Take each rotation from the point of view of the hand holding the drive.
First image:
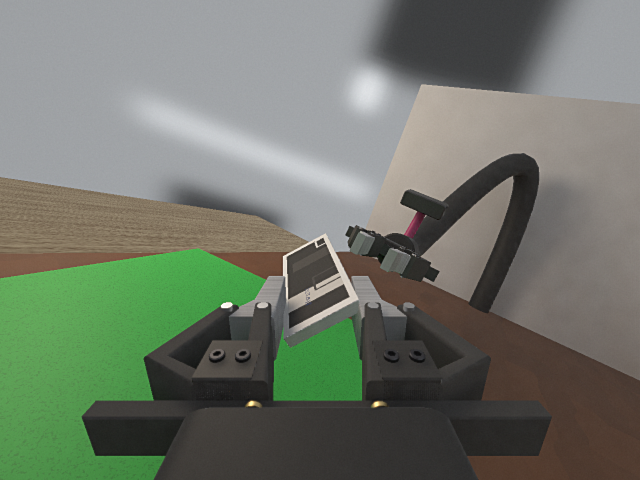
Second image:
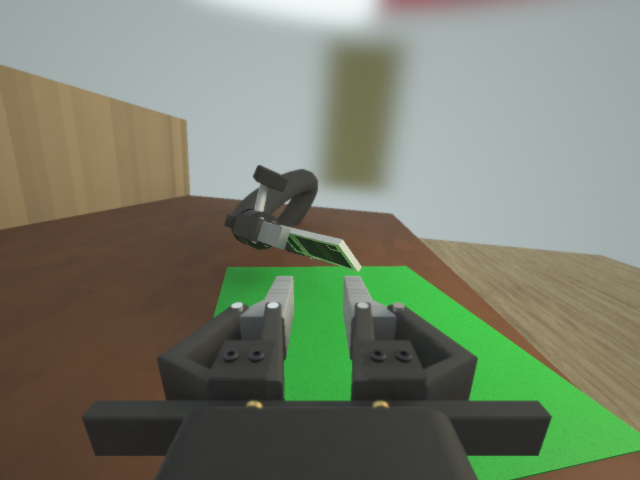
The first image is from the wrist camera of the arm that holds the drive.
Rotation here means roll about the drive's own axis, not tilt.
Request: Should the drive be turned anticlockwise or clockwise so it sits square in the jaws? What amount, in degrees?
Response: 27° clockwise
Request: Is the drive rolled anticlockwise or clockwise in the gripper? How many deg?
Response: 27° anticlockwise
